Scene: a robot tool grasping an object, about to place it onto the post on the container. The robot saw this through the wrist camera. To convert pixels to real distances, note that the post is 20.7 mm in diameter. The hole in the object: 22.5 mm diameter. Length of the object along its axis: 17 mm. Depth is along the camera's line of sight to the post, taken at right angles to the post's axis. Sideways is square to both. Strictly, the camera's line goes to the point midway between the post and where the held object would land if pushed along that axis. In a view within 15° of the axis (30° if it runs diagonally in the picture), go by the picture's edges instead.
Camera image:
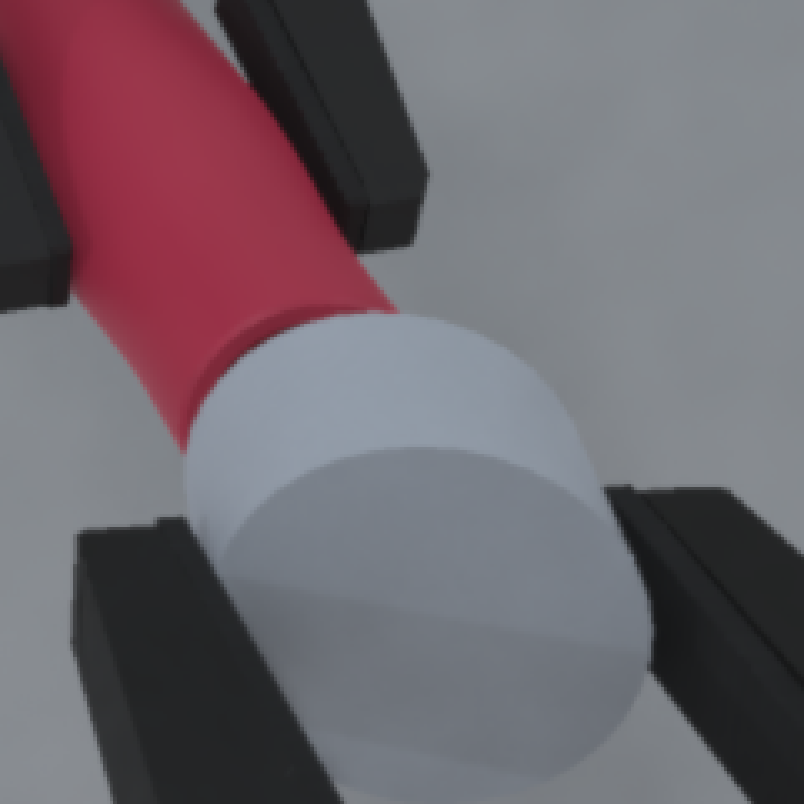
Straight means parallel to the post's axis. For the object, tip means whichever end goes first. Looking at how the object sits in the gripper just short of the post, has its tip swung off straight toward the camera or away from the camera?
Its tip has swung 10° away from the camera.

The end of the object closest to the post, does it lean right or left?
It leans right.

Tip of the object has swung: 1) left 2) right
2

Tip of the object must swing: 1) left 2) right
1

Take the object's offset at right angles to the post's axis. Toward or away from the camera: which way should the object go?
Away from the camera

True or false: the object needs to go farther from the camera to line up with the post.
True

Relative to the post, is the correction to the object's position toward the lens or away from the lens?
Away from the lens
